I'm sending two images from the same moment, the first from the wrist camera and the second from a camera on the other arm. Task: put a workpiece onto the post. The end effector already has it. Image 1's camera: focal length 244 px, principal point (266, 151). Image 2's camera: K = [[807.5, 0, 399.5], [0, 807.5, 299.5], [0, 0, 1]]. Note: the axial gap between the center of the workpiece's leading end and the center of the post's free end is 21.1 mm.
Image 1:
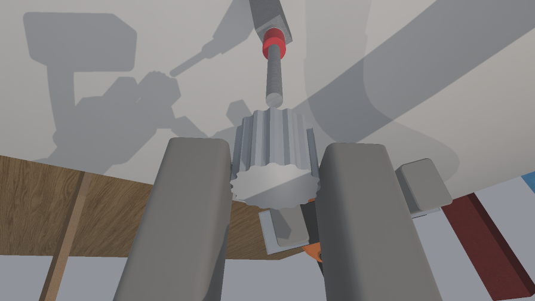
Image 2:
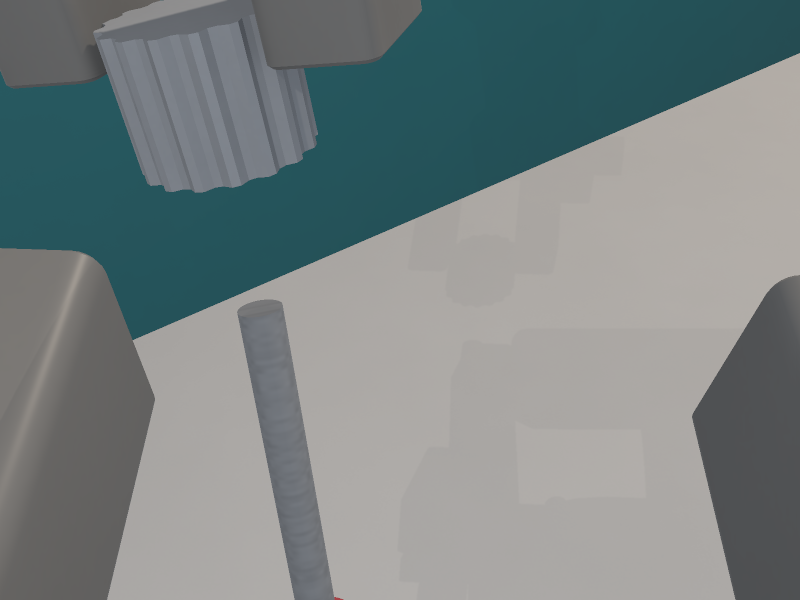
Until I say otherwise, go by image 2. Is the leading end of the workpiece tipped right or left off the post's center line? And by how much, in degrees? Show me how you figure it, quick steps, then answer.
Leading end at (231, 152)
10 mm back along its center line: (209, 74)
If it were straight, that would be at (216, 70)
The difference has a component of 7.3 px left
At about 8.51 px/mm, that's 7.3 / 8.51 = 0.9 mm
Its back end leans asin(0.9 / 10) = 5° that way, so its leading end points right
So: right, 5°

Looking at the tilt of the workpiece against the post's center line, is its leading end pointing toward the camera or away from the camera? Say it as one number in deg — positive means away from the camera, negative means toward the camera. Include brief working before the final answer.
Leading end at (231, 152)
10 mm back along its center line: (209, 74)
If it were straight, that would be at (216, 70)
The difference has a component of 1.2 px toward the camera
At about 0.7 px/mm, that's 1.2 / 0.7 = 1.7 mm
Its back end leans asin(1.7 / 10) = 10° that way, so its leading end points away from the camera
So: 10

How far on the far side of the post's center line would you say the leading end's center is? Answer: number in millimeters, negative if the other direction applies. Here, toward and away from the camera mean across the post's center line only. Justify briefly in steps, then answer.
Image 2: leading end at (231, 152), post at (259, 308)
Image 1: leading end at (274, 136), post at (274, 100)
Let g be the gap along the axis, d the offset away from image 2's camera, and s the offset to the right in image 2
s ≈ 0.1 mm
In image 2 it looks 19.8 mm out along the axis: 0.93 g + 0.36 d = 19.8
In image 1 it looks 10.0 mm out along the axis: 0.48 g - 0.79 d - 0.39 s = 10.0
Solving: g = 21.2 mm, d = 0.2 mm
So: 0.2

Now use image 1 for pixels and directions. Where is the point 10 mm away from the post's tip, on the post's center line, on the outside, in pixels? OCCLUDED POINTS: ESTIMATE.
(274, 115)

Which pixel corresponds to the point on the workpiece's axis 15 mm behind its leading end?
(275, 181)

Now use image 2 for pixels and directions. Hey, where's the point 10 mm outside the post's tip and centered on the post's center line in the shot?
(246, 237)

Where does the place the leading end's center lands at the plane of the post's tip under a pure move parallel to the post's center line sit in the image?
(260, 308)

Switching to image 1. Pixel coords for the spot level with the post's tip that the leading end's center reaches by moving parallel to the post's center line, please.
(274, 100)
